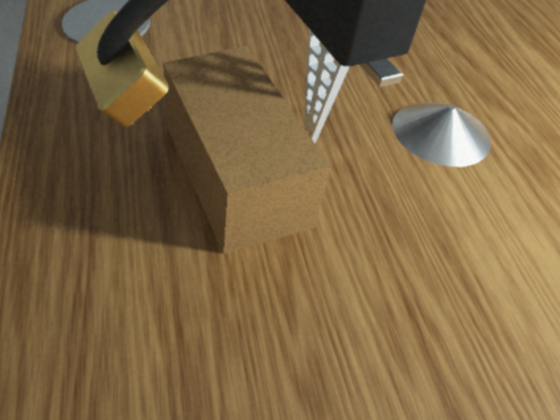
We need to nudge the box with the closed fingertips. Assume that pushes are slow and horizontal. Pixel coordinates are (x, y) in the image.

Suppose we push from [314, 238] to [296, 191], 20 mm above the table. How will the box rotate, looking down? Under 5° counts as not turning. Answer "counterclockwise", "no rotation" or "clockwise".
counterclockwise
